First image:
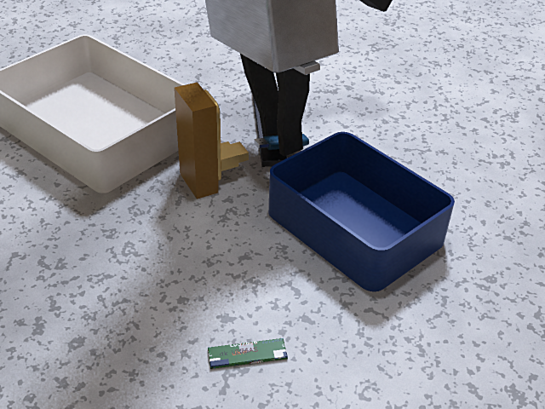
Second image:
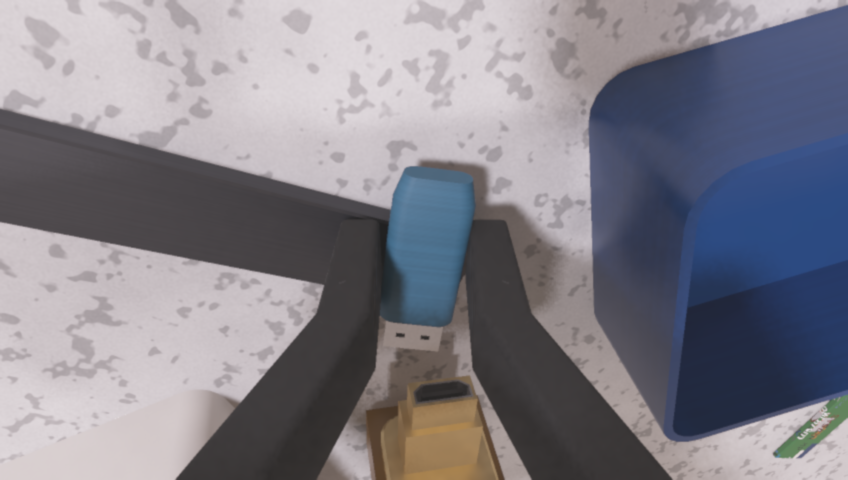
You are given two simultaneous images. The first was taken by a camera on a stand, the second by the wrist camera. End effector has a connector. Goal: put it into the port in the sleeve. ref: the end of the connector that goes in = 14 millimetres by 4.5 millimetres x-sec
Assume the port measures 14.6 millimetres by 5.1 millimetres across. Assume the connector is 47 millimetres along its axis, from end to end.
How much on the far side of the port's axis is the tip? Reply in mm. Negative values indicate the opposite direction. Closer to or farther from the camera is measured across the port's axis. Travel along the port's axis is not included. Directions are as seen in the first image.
+9.0
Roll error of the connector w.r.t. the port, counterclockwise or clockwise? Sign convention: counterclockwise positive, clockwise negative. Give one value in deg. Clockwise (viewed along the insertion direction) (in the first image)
-11
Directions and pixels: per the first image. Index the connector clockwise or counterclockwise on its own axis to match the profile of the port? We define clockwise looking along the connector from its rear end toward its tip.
Counterclockwise
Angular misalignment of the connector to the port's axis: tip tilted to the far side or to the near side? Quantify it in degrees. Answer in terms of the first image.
Far side, 1°
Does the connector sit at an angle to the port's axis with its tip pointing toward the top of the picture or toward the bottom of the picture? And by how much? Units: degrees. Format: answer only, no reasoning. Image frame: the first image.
Up, 9°
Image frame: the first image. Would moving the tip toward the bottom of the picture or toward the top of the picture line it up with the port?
Down
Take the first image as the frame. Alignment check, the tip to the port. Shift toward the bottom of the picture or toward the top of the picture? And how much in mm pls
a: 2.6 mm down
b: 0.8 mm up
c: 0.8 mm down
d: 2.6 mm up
a
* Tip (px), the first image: (256, 144)
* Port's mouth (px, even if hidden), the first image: (244, 150)
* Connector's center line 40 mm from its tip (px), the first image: (298, 140)
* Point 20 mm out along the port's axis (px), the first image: (264, 145)
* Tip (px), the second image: (410, 343)
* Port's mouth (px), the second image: (442, 390)
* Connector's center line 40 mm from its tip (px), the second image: (433, 204)
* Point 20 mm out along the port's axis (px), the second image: (447, 340)
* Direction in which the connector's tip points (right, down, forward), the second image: [-0.14, 0.85, 0.50]
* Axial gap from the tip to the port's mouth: 16.2 mm
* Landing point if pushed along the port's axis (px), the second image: (408, 384)
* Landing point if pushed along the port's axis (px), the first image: (239, 148)
